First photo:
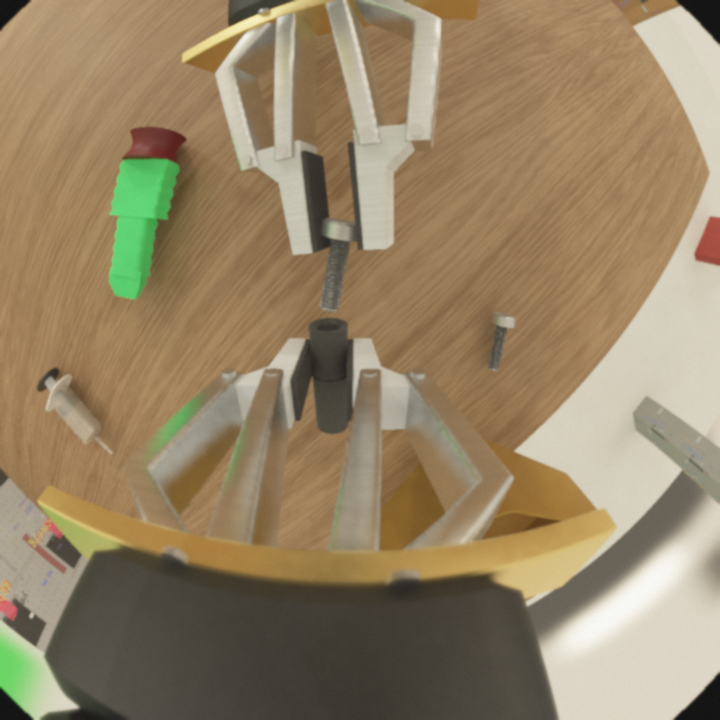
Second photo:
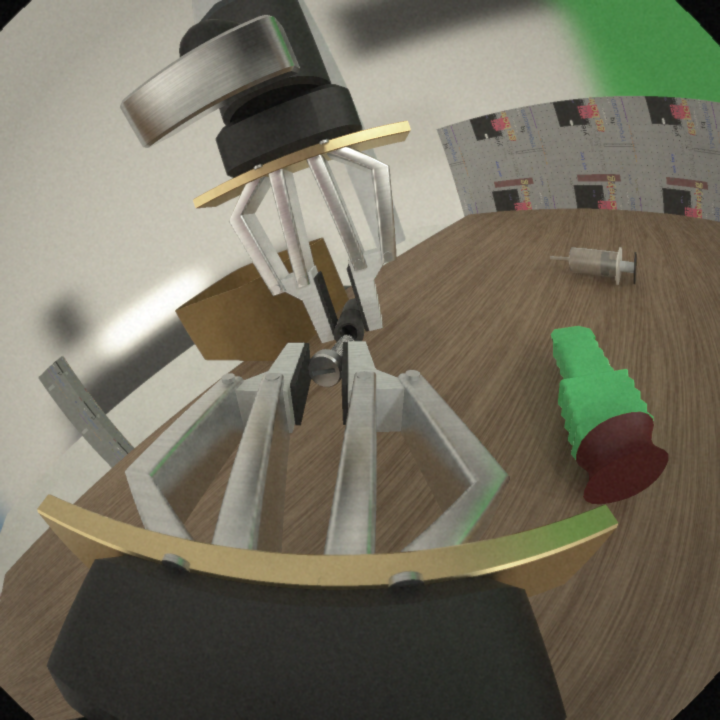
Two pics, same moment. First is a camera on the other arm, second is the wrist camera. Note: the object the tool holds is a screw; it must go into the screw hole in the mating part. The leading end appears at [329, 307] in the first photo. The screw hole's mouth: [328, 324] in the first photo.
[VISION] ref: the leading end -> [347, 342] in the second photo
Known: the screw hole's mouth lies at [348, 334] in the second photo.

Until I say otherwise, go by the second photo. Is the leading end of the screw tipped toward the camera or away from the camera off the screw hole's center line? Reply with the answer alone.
toward
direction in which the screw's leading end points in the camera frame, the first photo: [-0.18, 0.83, 0.52]
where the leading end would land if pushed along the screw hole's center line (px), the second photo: [348, 337]
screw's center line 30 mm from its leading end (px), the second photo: [327, 367]
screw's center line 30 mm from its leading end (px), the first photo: [342, 233]
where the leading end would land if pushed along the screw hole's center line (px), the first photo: [329, 323]
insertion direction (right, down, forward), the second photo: [0.07, -0.41, 0.91]
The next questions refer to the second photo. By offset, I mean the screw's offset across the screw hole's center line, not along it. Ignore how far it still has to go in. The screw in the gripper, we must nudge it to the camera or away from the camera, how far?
To the camera, 1.7 mm.
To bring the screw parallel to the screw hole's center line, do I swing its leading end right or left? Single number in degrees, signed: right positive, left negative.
-11
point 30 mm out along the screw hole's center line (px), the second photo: [342, 357]
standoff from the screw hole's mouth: 6.8 mm
